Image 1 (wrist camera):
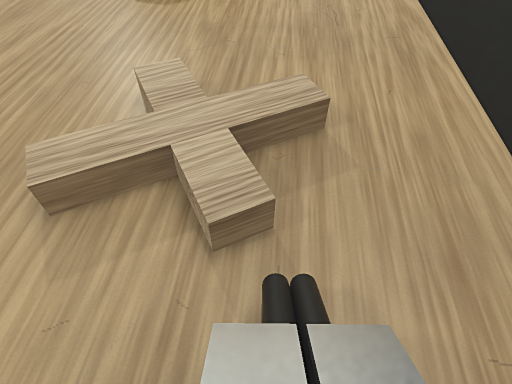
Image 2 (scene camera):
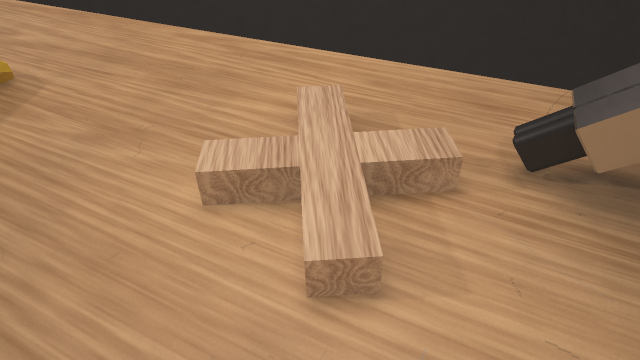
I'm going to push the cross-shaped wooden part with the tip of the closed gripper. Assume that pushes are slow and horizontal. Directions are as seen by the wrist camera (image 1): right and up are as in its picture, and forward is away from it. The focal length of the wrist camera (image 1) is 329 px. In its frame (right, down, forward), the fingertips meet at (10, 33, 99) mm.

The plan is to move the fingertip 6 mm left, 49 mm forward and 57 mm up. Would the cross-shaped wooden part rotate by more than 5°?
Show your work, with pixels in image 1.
The push goes from (288, 301) to (264, 138).
In image 1, it goes mostly up.
The center of mass is at (192, 135).
The push's line passes right of the center of mass.
Pushing up, right of the center of mass, turns it counterclockwise.
Answer: Yes

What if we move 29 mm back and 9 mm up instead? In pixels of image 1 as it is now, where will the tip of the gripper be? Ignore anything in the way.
(301, 303)
